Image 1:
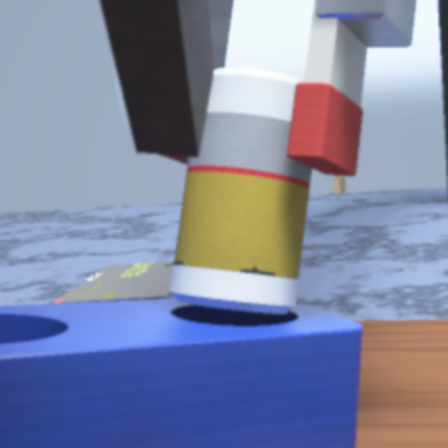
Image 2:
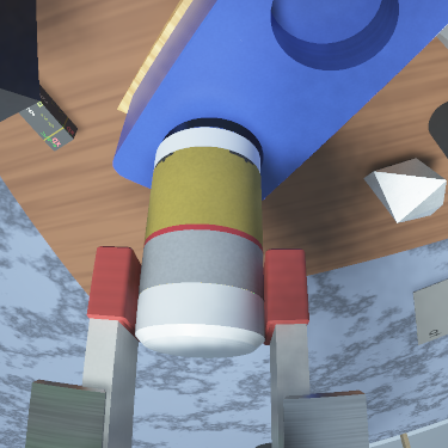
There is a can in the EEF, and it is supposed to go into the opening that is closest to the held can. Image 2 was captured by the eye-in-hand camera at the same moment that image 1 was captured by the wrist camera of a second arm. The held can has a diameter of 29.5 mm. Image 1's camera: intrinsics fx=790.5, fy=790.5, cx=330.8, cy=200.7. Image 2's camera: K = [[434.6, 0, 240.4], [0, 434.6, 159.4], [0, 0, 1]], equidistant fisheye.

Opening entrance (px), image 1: [235, 313]
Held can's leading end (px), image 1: [232, 306]
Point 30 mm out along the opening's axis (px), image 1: [242, 188]
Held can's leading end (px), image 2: [208, 155]
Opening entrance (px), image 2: [211, 157]
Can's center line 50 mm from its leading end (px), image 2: [200, 330]
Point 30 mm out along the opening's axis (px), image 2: [206, 242]
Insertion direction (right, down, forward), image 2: [0.00, -0.71, 0.71]
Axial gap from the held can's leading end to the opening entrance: 2.1 mm
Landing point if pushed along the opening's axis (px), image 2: [208, 150]
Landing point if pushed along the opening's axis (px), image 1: [231, 315]
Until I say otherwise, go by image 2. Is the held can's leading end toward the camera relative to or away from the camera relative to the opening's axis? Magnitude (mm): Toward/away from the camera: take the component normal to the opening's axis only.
Toward, 2.9 mm
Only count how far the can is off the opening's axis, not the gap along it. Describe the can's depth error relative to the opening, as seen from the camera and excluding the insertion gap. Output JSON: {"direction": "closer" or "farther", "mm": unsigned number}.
{"direction": "closer", "mm": 2.9}
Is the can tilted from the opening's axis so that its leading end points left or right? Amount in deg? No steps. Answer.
Left, 1°
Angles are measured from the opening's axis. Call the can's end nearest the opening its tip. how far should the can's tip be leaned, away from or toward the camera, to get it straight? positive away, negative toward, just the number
+9°
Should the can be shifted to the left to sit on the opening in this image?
No
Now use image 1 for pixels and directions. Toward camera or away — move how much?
2.9 mm away from the camera.
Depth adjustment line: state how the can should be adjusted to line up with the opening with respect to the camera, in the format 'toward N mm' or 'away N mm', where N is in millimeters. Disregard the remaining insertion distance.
away 2.9 mm
